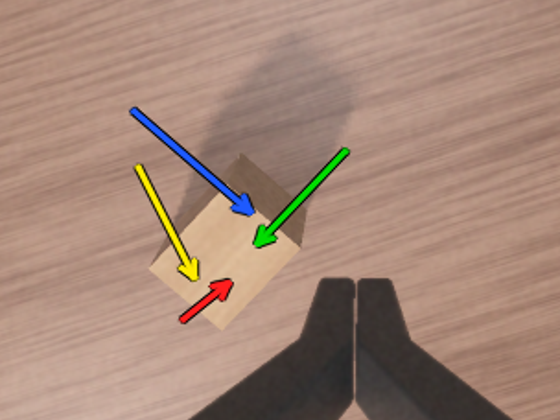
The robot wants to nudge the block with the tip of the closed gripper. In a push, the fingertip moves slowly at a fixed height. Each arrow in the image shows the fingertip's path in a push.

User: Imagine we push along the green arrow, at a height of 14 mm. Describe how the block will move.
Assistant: It slides, and turns clockwise by about 20° (seen from above).
